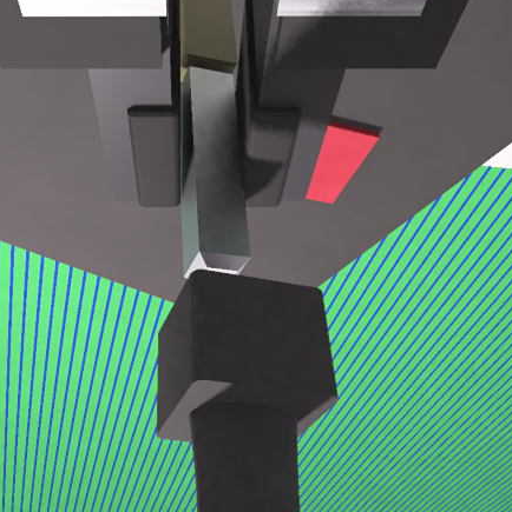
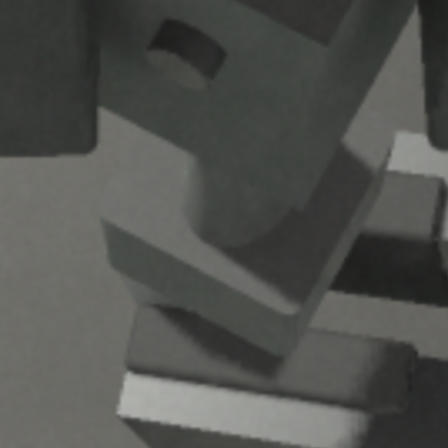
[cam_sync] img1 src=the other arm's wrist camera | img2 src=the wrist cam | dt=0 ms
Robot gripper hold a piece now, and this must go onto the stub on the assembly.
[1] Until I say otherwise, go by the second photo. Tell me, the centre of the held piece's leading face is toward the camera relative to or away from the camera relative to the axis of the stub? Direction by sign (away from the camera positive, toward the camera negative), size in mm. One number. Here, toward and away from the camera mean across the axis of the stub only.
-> -6.5

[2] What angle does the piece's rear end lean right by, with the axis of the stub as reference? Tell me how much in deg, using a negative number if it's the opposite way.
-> 5.1

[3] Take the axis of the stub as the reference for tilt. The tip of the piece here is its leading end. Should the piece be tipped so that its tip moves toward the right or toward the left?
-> Its tip should move toward the right.

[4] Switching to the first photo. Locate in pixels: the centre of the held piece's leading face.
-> (236, 312)

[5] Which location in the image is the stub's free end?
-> (217, 276)

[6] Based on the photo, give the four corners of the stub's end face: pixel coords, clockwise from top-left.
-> (207, 267), (237, 271), (227, 285), (197, 282)

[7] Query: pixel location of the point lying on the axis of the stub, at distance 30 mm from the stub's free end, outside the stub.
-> (229, 458)

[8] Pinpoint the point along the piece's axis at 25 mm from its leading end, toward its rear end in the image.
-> (247, 482)

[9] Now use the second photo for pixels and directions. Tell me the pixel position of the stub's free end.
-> (161, 218)

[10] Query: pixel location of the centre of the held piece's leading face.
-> (244, 222)

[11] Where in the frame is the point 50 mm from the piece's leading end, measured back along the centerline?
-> (256, 23)

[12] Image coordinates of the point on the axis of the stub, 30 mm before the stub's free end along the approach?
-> (121, 122)

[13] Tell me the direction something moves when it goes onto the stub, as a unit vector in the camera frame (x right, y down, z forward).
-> [0.09, 0.30, 0.95]

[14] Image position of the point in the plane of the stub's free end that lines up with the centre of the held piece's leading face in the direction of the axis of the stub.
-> (253, 254)

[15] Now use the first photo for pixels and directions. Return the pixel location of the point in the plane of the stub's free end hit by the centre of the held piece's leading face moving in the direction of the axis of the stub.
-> (231, 246)

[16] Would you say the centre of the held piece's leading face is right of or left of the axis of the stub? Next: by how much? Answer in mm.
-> right, 2.7 mm

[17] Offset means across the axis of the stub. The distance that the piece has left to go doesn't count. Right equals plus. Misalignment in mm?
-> 2.7 mm
